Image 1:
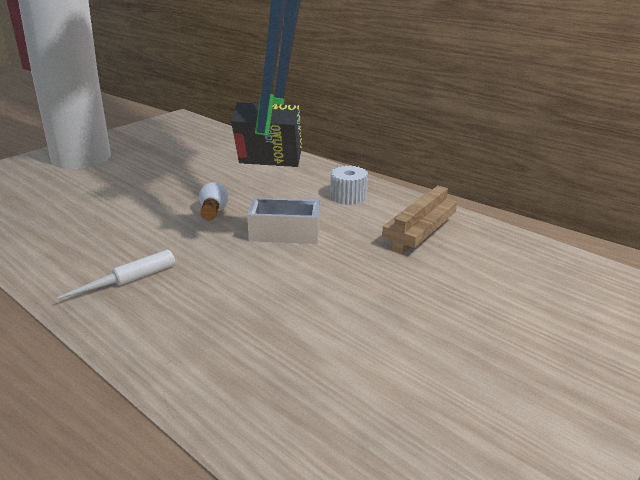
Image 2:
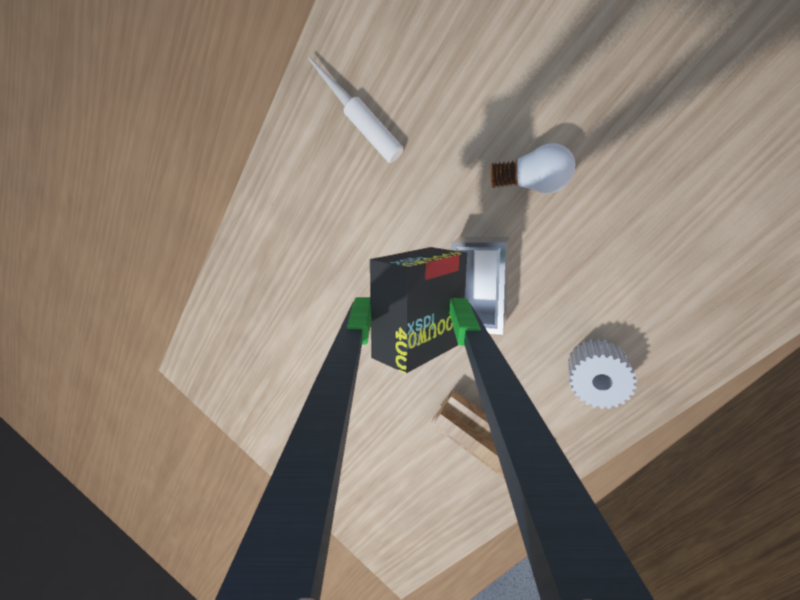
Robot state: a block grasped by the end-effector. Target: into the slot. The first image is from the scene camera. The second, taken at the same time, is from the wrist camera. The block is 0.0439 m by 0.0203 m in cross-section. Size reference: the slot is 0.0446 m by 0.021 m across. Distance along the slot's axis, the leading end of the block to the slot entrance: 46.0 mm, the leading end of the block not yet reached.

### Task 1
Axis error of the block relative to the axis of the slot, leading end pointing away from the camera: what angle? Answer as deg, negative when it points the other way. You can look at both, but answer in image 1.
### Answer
22
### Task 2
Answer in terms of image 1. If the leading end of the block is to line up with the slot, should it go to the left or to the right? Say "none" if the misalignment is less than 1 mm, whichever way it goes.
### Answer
right
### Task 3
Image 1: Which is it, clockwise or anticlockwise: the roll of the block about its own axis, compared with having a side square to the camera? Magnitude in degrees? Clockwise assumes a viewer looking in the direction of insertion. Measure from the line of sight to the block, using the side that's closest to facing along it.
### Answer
15° clockwise
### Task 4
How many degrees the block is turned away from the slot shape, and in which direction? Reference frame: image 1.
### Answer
4° clockwise
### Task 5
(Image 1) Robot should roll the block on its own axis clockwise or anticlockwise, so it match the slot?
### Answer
anticlockwise
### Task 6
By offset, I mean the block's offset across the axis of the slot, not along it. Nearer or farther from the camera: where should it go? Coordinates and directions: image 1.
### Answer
farther
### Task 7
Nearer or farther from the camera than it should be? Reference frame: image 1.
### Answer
nearer
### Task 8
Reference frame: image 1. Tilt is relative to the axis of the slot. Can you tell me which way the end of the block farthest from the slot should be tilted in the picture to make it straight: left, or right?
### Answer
Right
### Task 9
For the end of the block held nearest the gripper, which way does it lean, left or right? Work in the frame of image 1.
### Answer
left
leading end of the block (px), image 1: (270, 155)
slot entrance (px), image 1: (284, 207)
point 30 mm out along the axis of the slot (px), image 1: (283, 172)
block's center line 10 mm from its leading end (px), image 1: (269, 145)
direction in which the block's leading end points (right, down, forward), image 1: [0.03, 0.61, 0.79]
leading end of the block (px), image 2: (446, 295)
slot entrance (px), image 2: (477, 288)
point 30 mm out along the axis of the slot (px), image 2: (467, 303)
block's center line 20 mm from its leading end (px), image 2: (419, 304)
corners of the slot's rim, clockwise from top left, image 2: (459, 250), (496, 251), (494, 326), (459, 323)
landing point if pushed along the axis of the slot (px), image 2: (465, 274)
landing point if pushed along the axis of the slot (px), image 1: (272, 210)
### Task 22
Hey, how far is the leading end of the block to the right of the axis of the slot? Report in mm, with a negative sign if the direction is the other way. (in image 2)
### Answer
-7
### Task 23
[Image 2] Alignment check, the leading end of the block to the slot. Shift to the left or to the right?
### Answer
right
